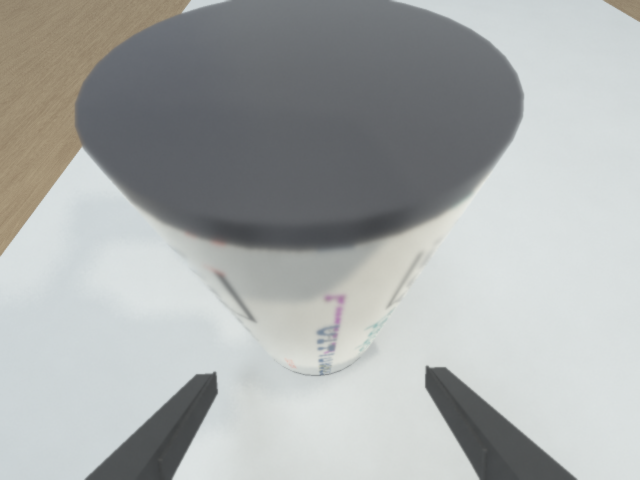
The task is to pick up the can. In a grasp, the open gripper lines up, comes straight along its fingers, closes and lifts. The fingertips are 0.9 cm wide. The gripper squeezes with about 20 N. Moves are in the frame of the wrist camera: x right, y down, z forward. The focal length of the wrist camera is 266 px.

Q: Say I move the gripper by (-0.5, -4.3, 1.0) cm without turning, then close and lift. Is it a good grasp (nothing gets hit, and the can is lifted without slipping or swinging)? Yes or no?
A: Yes

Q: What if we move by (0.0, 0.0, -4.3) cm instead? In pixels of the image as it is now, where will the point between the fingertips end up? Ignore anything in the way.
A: (322, 478)

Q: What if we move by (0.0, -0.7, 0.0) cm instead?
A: (322, 360)

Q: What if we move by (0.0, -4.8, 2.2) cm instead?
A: (321, 252)

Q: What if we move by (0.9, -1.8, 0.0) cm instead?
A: (345, 333)

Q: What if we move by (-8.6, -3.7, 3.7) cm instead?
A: (157, 271)

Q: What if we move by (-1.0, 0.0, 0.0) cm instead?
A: (295, 379)

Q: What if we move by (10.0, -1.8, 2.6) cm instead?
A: (528, 313)
